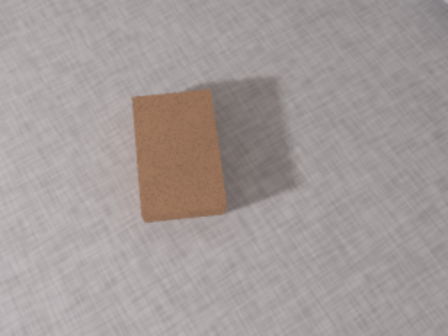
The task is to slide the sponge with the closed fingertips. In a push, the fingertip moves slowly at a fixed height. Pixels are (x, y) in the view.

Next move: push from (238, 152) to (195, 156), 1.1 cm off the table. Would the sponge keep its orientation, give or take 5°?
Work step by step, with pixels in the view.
In the view, it goes mostly left.
The center of mass is at (177, 156).
The push's line passes through the center of mass.
Pushing left, through the center of mass, slides it with almost no turn.
Answer: Yes
